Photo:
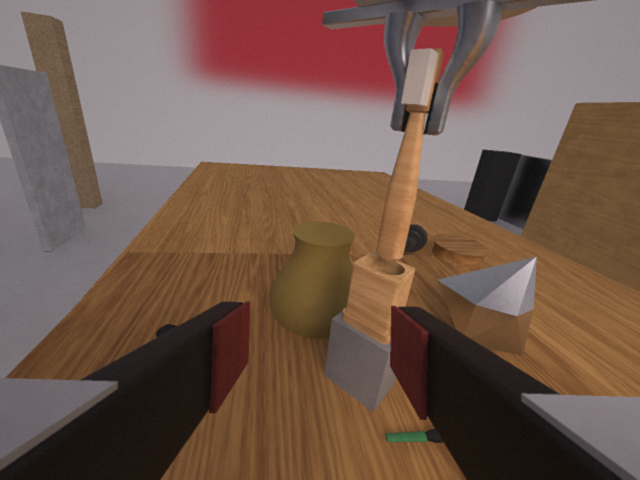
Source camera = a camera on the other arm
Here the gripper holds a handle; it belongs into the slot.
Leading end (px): (387, 259)
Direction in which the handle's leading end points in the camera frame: [-0.09, 0.91, 0.40]
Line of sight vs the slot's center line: 63°
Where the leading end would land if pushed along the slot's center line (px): (386, 263)
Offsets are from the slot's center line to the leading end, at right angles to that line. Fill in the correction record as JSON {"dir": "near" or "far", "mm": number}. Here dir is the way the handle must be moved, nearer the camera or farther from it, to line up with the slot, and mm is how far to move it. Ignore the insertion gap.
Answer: {"dir": "near", "mm": 3.0}
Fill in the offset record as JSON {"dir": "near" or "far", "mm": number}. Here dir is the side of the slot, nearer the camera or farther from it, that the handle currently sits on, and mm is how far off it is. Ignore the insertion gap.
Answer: {"dir": "far", "mm": 3.0}
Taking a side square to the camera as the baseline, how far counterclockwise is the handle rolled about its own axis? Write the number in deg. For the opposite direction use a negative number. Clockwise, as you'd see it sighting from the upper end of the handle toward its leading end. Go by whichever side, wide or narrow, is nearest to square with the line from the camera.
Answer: -22
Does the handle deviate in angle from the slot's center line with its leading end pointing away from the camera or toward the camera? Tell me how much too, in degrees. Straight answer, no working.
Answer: 0°
